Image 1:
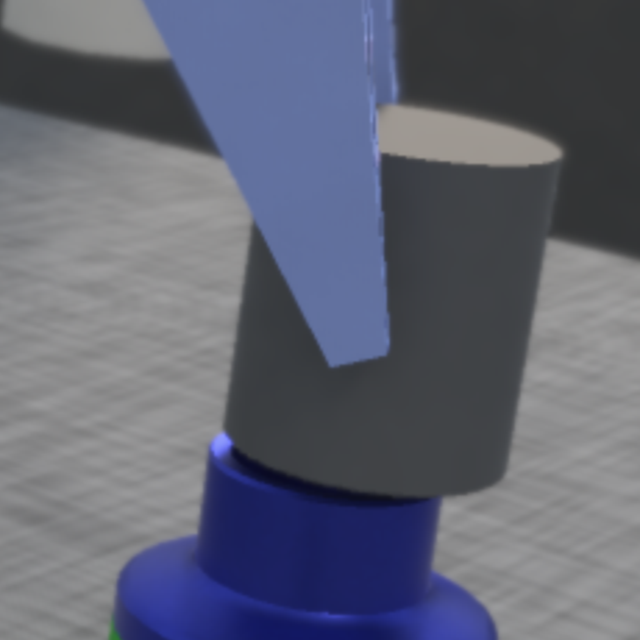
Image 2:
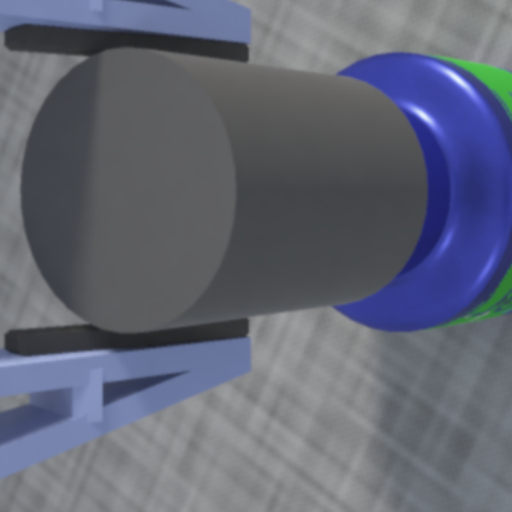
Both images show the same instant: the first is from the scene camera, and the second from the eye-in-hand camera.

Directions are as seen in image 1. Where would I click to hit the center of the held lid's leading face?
(363, 448)

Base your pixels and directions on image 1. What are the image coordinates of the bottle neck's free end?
(326, 461)

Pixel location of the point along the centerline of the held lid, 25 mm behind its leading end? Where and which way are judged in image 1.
(409, 157)

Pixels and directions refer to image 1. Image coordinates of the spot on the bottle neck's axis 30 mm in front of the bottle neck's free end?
(375, 110)

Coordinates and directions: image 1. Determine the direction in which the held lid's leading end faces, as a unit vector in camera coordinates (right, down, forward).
[-0.12, 0.96, 0.25]

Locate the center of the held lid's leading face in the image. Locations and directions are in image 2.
(332, 190)

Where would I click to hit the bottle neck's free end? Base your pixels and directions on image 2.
(319, 192)

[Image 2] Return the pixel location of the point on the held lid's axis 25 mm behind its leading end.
(143, 190)

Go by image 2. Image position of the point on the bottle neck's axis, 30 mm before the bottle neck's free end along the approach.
(81, 192)

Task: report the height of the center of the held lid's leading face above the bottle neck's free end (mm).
1.5 mm

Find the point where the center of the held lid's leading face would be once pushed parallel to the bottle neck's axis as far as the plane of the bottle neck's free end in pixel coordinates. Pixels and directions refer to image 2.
(341, 190)

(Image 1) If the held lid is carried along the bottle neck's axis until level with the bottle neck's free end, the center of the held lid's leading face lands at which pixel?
(360, 465)

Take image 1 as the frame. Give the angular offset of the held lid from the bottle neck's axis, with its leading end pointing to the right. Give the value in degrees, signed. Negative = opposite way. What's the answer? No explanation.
-1

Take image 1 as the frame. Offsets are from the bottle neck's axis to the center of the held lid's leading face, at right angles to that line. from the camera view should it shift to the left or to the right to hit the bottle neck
to the left

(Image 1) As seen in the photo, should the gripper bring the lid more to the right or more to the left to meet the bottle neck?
It should bring it more to the left.
